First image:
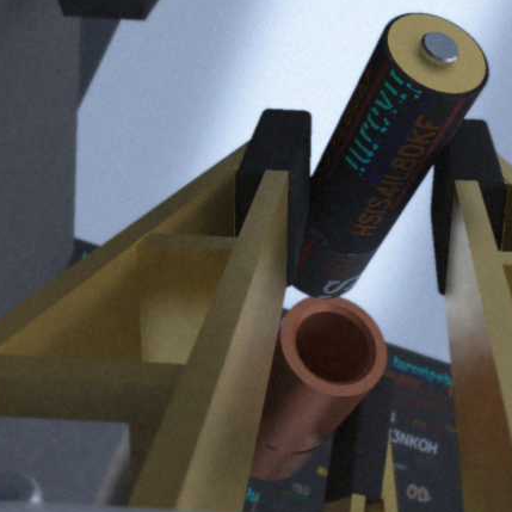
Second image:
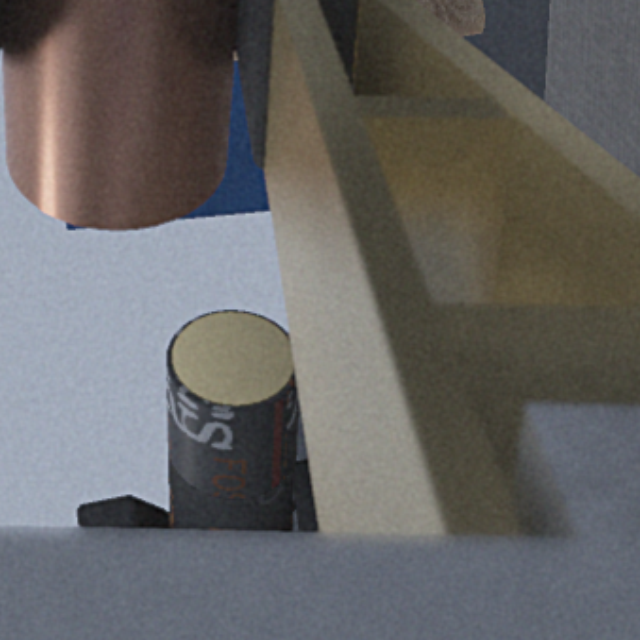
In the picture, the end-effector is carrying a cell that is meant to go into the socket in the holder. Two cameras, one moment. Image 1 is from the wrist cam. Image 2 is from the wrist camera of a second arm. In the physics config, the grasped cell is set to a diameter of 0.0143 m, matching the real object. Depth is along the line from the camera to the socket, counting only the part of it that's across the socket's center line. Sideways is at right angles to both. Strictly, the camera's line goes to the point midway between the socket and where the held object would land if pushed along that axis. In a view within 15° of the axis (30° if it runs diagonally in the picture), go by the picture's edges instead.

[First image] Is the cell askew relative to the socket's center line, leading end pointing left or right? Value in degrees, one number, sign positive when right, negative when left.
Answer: 1
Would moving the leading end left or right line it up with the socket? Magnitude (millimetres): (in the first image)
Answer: Right, 11 mm
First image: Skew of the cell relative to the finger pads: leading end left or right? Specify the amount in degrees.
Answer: Left, 18°
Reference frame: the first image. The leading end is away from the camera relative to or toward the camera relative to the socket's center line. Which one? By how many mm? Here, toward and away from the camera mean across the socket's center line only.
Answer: Toward, 7 mm
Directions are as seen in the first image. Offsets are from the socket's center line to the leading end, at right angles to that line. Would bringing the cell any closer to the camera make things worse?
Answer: Yes
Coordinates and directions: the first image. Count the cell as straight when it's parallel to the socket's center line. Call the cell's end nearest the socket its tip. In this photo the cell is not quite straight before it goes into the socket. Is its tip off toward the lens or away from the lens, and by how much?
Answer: Away from the lens, 3°
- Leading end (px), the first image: (318, 261)
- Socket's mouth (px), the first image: (334, 343)
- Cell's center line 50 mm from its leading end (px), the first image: (437, 52)
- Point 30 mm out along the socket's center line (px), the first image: (398, 258)
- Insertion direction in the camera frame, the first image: [-0.38, 0.60, 0.71]
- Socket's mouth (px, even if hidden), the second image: (116, 151)
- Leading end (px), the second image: (233, 356)
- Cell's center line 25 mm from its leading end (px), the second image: (231, 508)
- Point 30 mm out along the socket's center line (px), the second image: (112, 358)
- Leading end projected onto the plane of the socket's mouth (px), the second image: (250, 170)
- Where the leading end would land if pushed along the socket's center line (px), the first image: (269, 337)
